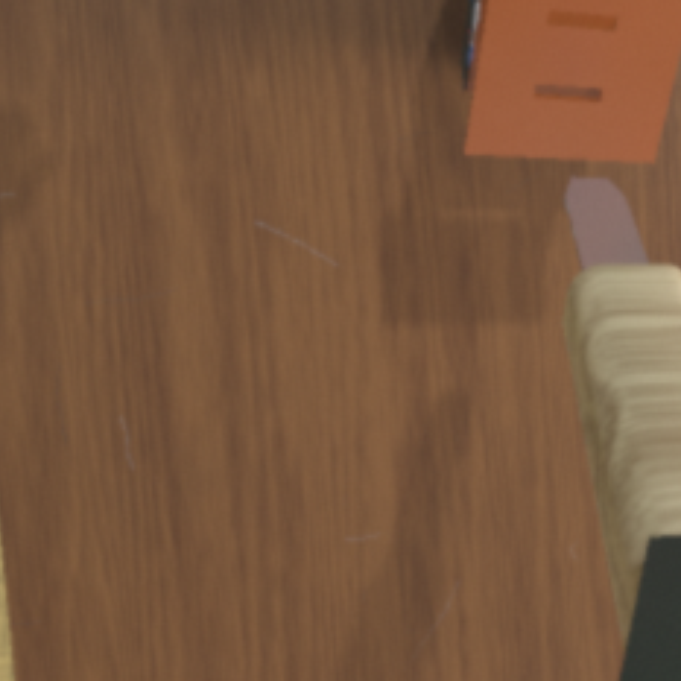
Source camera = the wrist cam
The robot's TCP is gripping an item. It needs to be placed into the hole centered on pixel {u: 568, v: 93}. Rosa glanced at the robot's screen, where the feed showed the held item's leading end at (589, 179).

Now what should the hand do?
Tilt the item's back end 4.0° left and 9.1° away from the camera, pivoting on its tip. Shift the item 2 mm left and 10 mm toward the camera. Then slide it straight in.
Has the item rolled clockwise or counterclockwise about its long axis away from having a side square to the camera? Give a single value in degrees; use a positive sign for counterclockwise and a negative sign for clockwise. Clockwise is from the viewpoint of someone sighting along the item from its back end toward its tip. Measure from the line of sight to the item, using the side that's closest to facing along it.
-23.6
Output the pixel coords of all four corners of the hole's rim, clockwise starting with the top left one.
(535, 83), (602, 88), (599, 102), (533, 97)
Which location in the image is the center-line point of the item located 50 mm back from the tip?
(635, 335)
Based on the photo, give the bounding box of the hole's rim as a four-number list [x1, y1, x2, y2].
[533, 83, 602, 102]
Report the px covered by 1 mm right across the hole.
4.8
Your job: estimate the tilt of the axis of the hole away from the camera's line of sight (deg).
33.5°
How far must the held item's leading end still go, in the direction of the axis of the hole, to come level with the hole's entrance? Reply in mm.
17 mm
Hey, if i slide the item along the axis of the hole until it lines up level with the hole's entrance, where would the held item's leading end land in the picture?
(582, 130)
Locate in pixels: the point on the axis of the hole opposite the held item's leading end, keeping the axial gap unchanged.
(574, 140)
